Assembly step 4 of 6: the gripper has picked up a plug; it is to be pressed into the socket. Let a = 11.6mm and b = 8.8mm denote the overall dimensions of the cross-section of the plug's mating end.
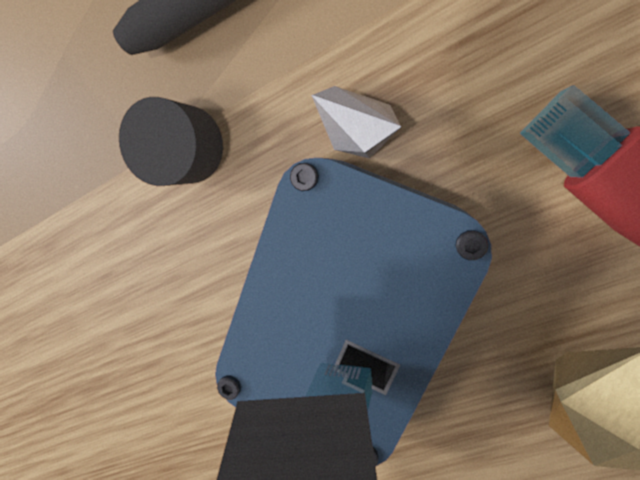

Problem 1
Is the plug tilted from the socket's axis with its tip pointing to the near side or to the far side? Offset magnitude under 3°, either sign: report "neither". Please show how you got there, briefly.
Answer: If it were straight, the plug would be seen about 32° from end-on
It's seen about 44° from end-on
Its tail end leans 44 - 32 = 12° to the far side, so its tip points to the near side
=> near side

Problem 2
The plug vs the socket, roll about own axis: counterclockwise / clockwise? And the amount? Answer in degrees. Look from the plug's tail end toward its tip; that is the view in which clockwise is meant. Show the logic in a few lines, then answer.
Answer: Across its tip, its midline runs from [322, 373] to [371, 379]
Matched to the socket, that would run from [323, 365] to [370, 388]
So it's rolled about 25° counterclockwise
=> counterclockwise, 25°
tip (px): [346, 376]
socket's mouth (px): [365, 367]
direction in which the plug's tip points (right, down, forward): [0.30, -0.37, 0.88]
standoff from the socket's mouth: 5.3 mm
